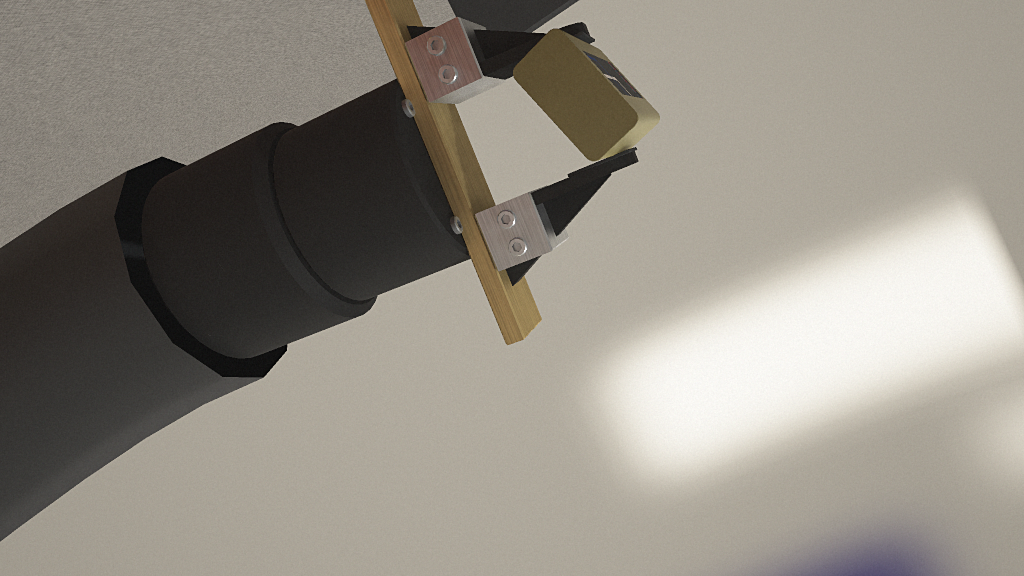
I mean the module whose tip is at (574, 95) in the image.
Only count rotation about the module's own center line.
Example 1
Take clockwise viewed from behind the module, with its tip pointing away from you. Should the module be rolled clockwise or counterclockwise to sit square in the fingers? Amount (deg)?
Counterclockwise, 21.0 degrees
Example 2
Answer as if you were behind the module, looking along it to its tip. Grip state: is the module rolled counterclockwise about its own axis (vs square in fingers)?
No
